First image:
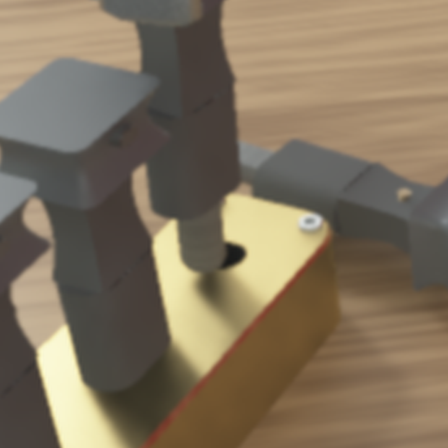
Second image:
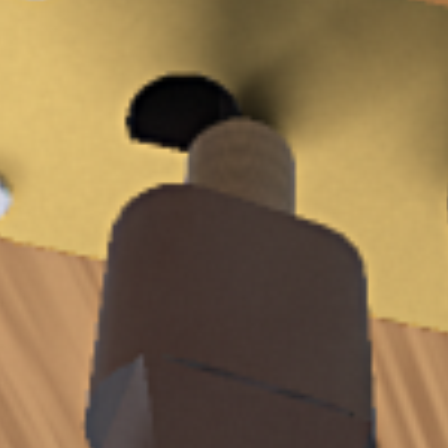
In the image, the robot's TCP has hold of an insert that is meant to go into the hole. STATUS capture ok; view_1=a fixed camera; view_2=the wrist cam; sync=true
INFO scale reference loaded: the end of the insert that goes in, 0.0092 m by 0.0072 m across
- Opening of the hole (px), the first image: (222, 255)
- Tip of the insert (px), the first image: (203, 262)
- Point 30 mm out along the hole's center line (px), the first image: (200, 126)
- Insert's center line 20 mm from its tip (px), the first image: (194, 175)
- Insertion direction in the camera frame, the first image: [-0.01, 0.77, 0.64]
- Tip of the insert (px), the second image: (240, 156)
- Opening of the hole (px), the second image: (184, 122)
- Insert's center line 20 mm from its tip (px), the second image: (236, 292)
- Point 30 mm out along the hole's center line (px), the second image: (178, 352)
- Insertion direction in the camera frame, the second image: [0.01, -0.61, 0.79]
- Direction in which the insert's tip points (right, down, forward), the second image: [0.04, -0.56, 0.83]
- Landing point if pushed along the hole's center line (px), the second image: (240, 145)
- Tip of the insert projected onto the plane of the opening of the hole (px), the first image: (204, 269)
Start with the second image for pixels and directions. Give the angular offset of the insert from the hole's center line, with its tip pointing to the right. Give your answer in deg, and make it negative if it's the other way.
2
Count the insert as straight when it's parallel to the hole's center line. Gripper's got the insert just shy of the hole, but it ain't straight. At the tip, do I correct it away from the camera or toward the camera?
Toward
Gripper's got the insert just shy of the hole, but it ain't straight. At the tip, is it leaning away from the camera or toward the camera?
Away
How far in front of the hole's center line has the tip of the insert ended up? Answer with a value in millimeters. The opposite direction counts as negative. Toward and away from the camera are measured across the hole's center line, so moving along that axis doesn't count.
-2.3
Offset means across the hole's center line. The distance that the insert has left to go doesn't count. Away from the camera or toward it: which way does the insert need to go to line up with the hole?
toward
